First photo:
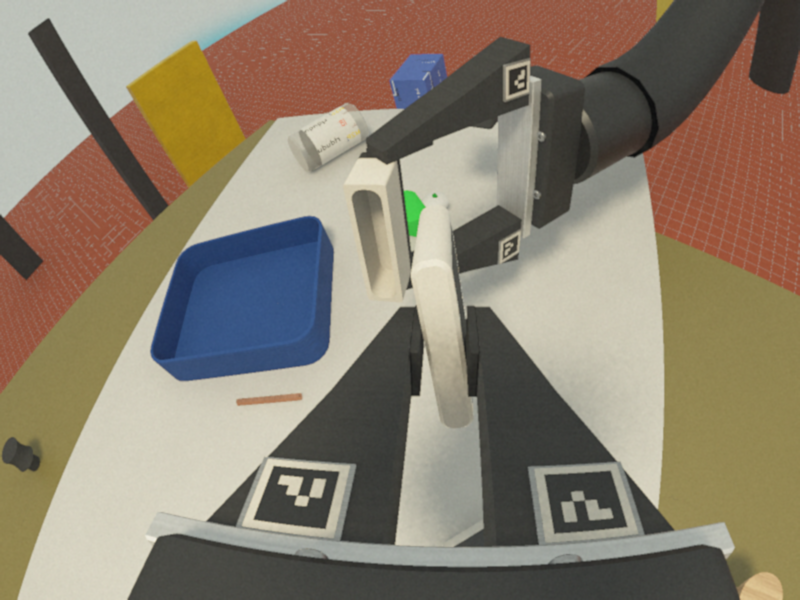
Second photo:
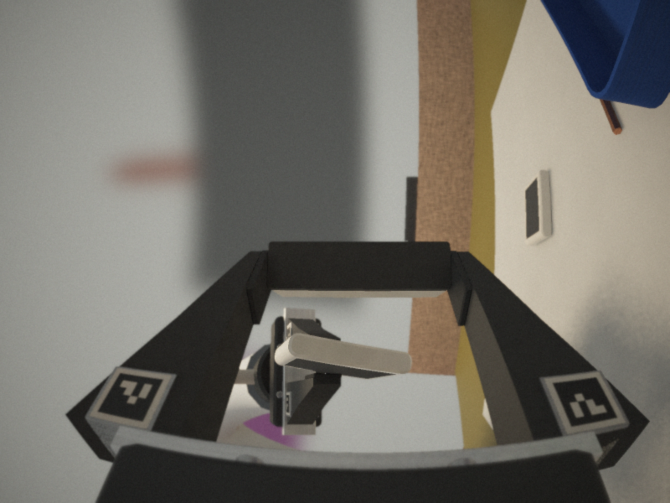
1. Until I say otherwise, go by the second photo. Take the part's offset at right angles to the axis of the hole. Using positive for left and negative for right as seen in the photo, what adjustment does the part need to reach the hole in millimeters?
-2.6 mm
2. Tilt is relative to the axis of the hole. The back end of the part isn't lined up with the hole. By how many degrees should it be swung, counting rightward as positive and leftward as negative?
+19°
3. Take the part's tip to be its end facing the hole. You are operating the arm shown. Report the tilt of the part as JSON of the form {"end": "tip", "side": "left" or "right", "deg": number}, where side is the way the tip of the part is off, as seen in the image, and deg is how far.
{"end": "tip", "side": "right", "deg": 19}
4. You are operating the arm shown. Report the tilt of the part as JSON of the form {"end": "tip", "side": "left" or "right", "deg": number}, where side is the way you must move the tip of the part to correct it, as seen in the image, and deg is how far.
{"end": "tip", "side": "left", "deg": 19}
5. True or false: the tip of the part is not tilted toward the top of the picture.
False
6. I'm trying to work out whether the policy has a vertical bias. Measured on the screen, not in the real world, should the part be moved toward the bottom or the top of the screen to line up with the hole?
Top
